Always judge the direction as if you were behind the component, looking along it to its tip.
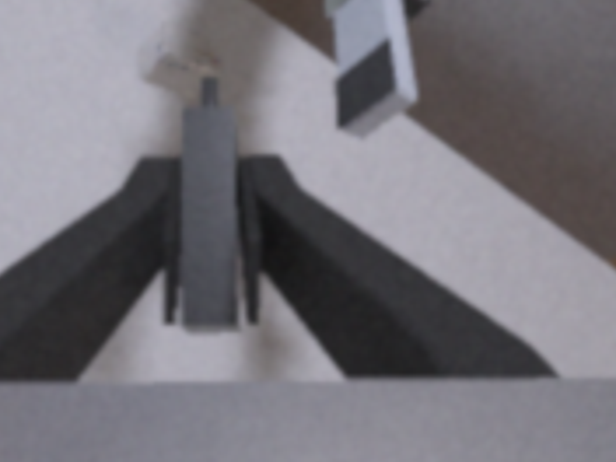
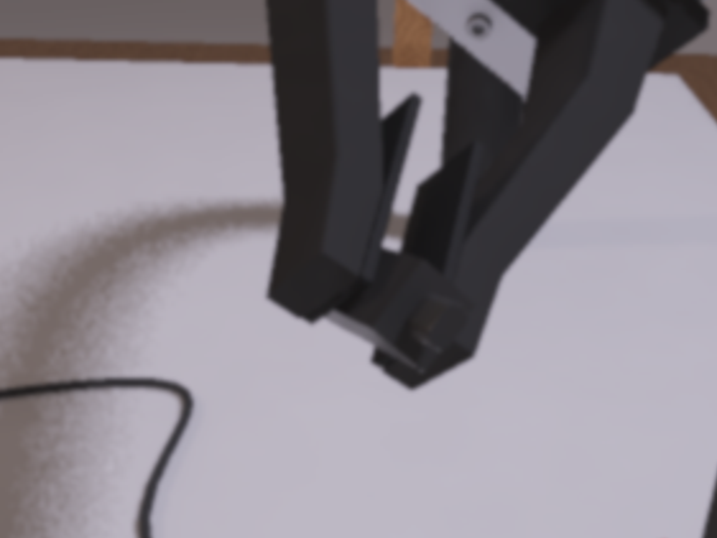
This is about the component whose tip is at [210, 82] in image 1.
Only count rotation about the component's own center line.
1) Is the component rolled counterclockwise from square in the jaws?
yes
